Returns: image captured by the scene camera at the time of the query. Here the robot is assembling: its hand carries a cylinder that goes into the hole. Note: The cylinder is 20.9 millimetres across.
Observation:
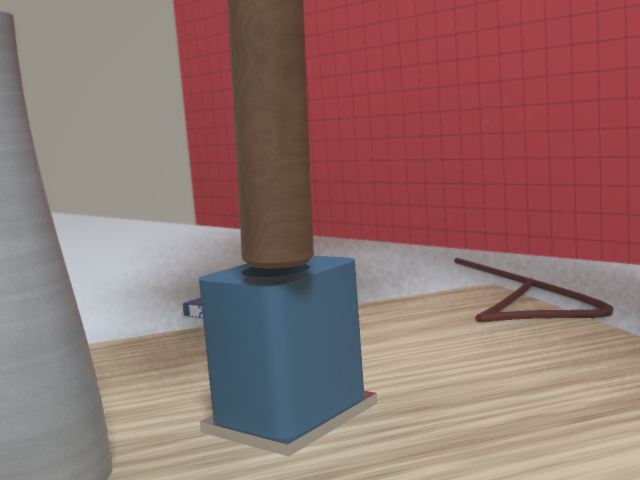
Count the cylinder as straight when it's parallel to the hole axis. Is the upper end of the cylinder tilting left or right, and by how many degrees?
Right, 2 degrees
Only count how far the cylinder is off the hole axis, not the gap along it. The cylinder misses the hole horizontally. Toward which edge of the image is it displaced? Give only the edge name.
right
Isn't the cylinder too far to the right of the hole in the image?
Yes
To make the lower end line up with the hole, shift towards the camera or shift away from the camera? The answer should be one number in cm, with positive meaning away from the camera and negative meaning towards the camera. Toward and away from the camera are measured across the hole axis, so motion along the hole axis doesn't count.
1.84
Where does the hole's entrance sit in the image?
[275, 269]
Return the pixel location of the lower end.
[278, 262]
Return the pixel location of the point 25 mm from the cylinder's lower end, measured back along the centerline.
[274, 176]
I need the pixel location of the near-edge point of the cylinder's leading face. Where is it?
[278, 268]
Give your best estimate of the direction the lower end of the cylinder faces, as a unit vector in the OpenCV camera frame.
[0.04, 0.99, 0.15]
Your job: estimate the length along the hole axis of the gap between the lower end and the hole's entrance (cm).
0.55
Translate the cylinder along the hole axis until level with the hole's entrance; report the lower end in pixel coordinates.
[279, 281]
